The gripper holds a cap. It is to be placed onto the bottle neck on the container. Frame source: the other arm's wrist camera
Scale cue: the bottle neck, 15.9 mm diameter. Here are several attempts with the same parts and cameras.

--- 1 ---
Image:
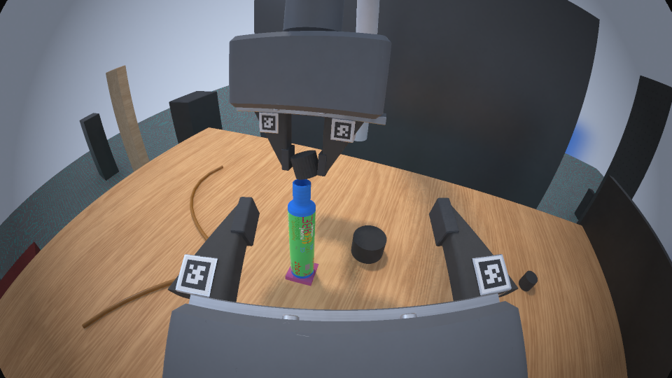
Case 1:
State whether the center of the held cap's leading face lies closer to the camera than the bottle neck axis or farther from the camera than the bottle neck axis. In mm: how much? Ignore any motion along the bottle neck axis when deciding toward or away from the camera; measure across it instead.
2 mm farther

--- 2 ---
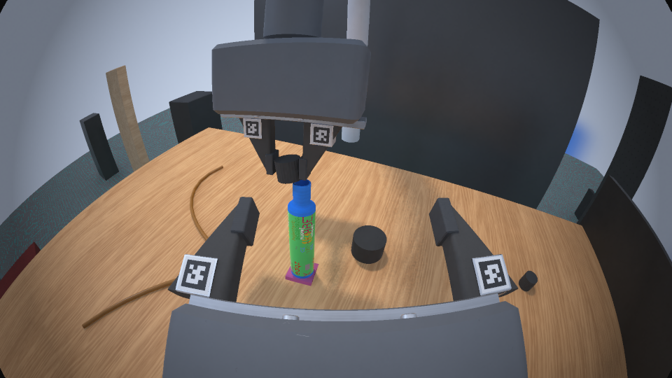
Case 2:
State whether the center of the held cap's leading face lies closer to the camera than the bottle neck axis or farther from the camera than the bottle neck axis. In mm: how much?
4 mm farther

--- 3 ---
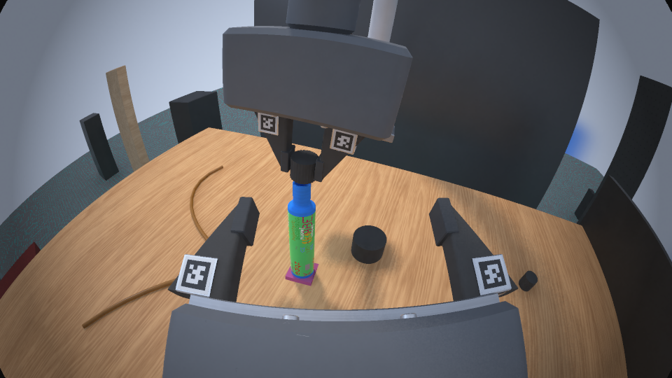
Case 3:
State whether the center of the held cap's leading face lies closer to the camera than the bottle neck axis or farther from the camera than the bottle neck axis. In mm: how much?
5 mm closer
